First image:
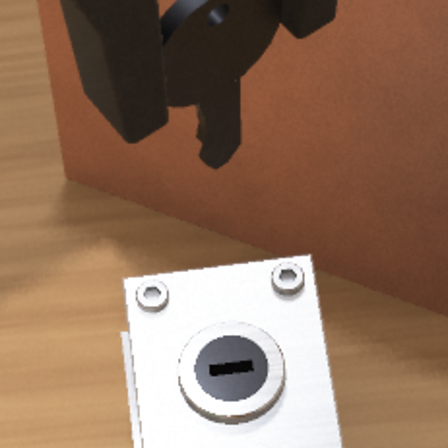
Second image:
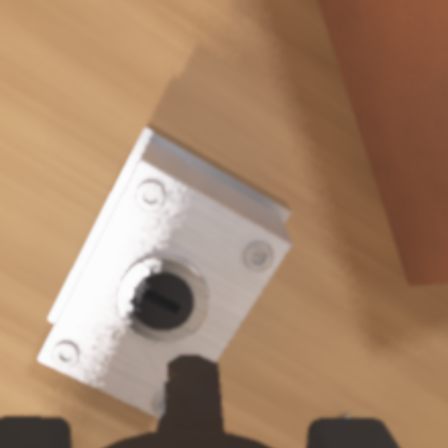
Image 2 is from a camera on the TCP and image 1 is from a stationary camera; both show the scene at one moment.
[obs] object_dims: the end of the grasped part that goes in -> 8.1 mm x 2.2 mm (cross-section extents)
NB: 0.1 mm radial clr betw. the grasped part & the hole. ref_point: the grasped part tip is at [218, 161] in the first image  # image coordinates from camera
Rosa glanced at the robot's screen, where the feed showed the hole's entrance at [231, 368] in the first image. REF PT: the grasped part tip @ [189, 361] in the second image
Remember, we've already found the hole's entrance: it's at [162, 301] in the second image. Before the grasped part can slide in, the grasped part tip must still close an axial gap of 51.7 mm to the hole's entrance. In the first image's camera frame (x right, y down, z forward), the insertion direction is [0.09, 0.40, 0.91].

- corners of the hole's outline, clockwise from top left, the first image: [208, 365], [252, 359], [253, 371], [210, 376]
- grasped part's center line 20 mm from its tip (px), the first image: [214, 89]
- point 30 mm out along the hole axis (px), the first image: [227, 292]
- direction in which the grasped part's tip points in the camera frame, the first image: [0.08, 0.42, 0.90]
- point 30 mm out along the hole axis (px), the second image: [153, 362]
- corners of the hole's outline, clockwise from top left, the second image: [148, 288], [181, 306], [176, 315], [143, 297]
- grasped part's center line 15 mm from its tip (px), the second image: [188, 414]
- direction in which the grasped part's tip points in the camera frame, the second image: [0.01, -0.41, 0.91]
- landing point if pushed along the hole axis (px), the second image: [194, 254]
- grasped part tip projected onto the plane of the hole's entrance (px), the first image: [226, 308]
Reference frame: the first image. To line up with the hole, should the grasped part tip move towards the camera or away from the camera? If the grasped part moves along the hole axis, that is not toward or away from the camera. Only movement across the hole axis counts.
towards
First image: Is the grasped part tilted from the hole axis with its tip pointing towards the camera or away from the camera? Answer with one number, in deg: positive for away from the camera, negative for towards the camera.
-1
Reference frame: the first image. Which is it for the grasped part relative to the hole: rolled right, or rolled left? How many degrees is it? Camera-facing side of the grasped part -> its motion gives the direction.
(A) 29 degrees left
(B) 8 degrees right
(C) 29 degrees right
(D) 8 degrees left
C
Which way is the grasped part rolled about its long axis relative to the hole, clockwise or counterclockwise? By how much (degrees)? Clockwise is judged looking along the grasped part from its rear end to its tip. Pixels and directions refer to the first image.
29 degrees counterclockwise
